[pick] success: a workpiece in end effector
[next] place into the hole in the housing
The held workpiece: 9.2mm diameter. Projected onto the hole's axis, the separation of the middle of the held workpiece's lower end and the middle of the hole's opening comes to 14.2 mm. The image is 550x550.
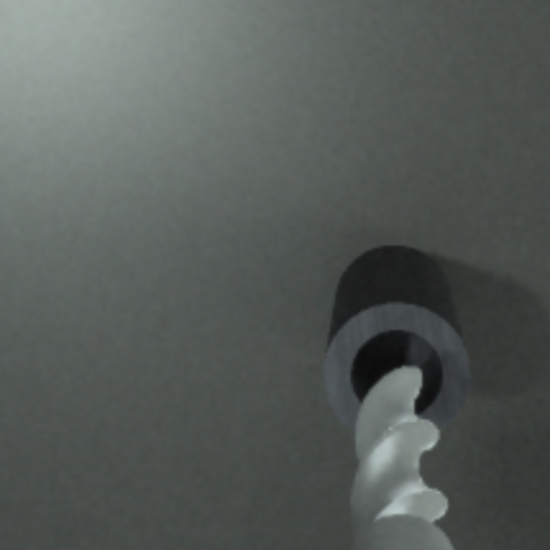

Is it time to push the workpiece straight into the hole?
Yes. It's lined up and straight, so slide it straight in.
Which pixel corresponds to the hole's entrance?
[396, 375]
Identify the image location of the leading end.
[395, 397]
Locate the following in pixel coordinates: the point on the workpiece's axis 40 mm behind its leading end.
[399, 508]
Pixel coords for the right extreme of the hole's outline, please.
[443, 375]
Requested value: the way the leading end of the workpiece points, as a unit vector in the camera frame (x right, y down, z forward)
[0.00, -0.20, 0.98]
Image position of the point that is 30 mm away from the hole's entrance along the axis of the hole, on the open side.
[399, 441]
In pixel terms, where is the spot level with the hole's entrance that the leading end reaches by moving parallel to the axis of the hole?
[394, 369]
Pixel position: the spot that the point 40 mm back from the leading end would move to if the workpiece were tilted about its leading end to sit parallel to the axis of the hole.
[400, 507]
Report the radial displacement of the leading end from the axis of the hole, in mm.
0.8 mm
